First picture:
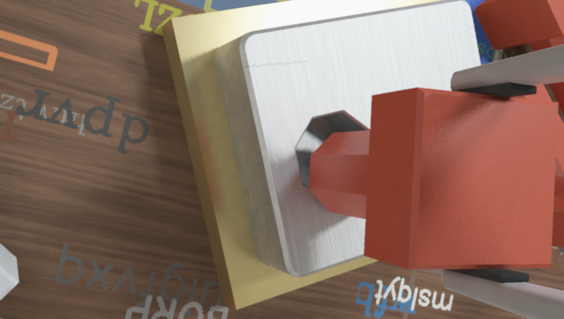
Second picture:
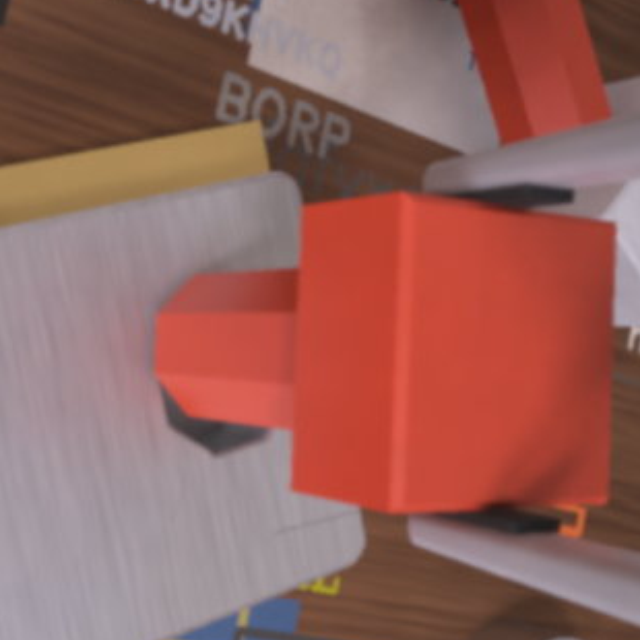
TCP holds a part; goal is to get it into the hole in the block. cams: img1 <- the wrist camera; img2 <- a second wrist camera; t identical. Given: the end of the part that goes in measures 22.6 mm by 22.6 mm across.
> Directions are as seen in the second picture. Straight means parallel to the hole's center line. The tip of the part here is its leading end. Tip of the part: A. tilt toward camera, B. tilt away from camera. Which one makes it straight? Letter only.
B
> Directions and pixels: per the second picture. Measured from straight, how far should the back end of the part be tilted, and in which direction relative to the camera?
2°, toward the camera
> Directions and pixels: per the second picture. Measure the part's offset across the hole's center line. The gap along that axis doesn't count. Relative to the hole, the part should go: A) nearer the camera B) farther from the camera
B
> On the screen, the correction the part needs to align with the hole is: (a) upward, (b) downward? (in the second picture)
(b) downward
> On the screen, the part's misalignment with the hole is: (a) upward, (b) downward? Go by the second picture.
(a) upward
